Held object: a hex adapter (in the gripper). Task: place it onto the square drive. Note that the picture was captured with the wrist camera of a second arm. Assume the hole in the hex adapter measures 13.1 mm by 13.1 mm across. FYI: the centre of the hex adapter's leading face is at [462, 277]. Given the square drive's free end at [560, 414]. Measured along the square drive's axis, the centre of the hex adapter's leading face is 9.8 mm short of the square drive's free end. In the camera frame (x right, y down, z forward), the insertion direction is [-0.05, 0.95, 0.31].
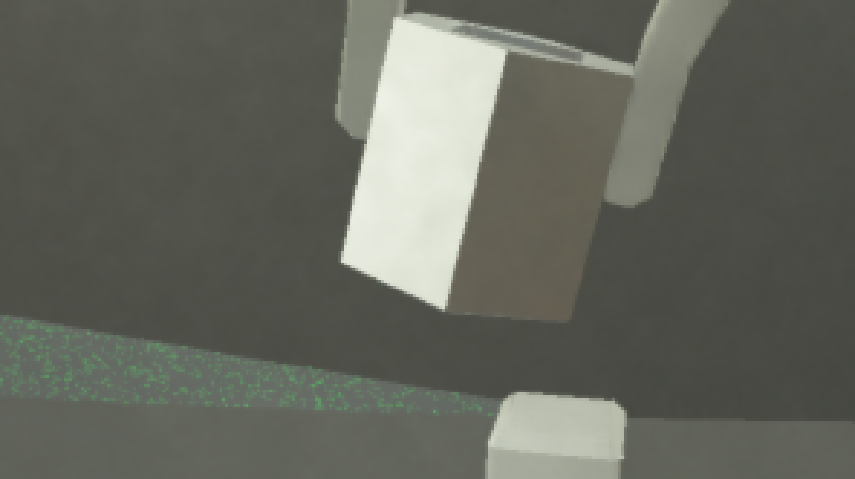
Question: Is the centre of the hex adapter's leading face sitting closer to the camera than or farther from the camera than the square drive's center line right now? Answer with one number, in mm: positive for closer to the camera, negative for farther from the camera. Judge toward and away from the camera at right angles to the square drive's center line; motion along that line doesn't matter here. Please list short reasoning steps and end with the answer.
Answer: Leading end at [462, 277], square drive at [560, 414]
Gap along the axis ≈ 9.8 mm
Pushed straight on, it lands at [458, 365]
Its miss has a component of 43.5 px farther from the camera
Scale that way ≈ 3.54 px/mm
Offset = 43.5 / 3.54 = 12.3 mm
Answer: -12.3
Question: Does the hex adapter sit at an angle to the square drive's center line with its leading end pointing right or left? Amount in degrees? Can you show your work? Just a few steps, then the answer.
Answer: Leading end at [462, 277]
20 mm back along its center line: [507, 92]
If it were straight, that would be at [471, 88]
The difference has a component of 36.3 px right
At about 9.9 px/mm, that's 36.3 / 9.9 = 3.7 mm
Its tail end leans asin(3.7 / 20) = 11° that way, so its leading end points left
Answer: 11° left
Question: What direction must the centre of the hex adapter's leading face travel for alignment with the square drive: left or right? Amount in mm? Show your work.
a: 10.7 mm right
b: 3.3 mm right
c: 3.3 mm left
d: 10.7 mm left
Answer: Leading end at [462, 277], square drive at [560, 414]
Gap along the axis ≈ 9.8 mm
Pushed straight on, it lands at [458, 365]
Its miss has a component of 104.6 px left
Scale that way ≈ 9.76 px/mm
Offset = 104.6 / 9.76 = 10.7 mm
Answer: a
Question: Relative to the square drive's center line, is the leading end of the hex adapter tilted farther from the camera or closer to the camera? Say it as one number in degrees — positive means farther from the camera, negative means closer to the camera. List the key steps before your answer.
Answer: If it were straight, the hex adapter would be seen about 74° from end-on
It's seen about 75° from end-on
Its tail end leans 75 - 74 = 1° farther from the camera, so its leading end points closer to the camera
Answer: -1
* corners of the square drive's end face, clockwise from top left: [513, 390], [616, 400], [612, 441], [500, 430]
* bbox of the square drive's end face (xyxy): [500, 390, 616, 441]
